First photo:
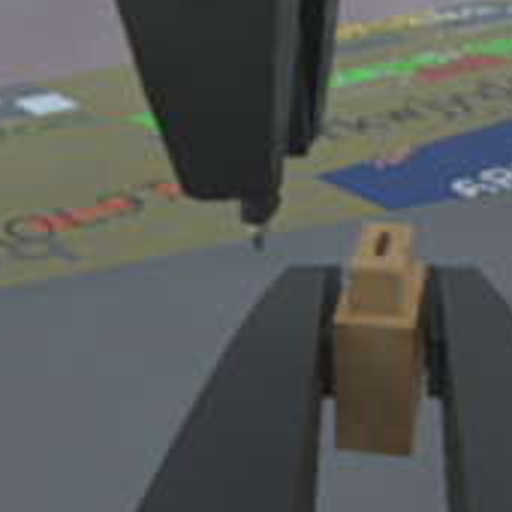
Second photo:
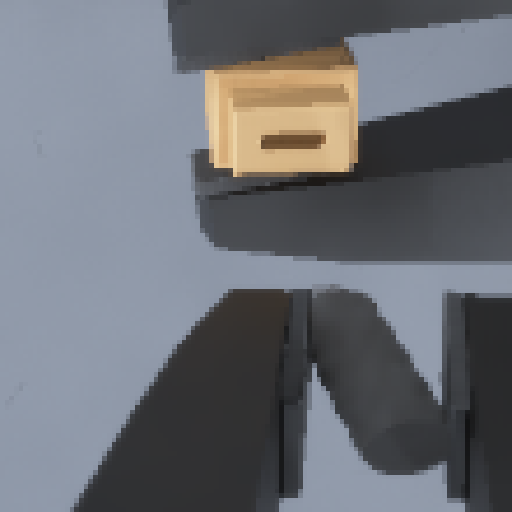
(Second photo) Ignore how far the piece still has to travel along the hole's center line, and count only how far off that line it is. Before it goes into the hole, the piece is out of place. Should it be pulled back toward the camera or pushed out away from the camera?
Pulled back

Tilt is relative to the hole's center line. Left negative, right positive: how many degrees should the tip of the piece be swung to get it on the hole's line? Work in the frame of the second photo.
7.4°

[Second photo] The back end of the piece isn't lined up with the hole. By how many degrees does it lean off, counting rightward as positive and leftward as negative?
+7.4°
